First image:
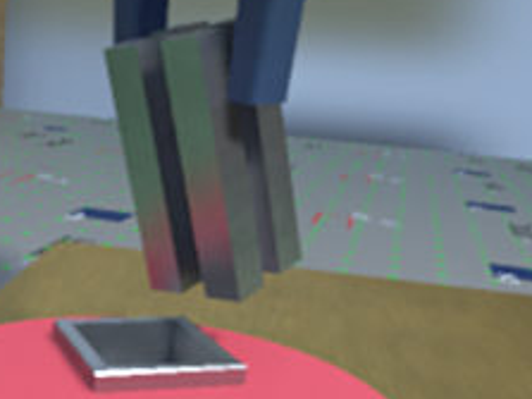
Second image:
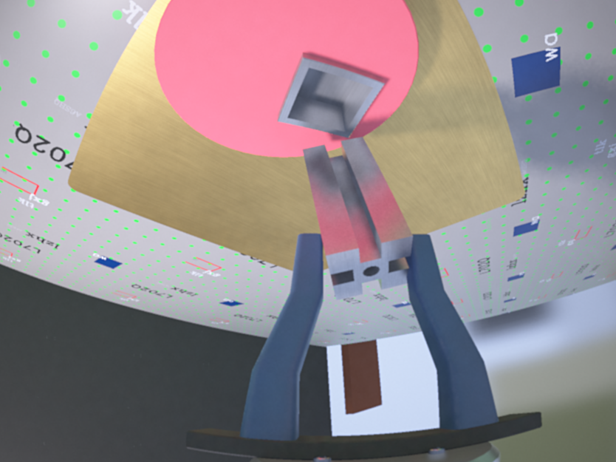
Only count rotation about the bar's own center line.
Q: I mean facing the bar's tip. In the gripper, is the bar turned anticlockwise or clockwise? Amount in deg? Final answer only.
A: 9 degrees clockwise

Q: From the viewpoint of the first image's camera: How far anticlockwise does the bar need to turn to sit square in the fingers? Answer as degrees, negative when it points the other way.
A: -9

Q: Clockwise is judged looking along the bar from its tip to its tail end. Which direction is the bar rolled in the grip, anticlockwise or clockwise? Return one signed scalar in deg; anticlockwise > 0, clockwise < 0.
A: -9

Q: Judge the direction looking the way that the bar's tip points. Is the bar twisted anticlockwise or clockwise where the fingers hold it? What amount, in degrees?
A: 9 degrees anticlockwise
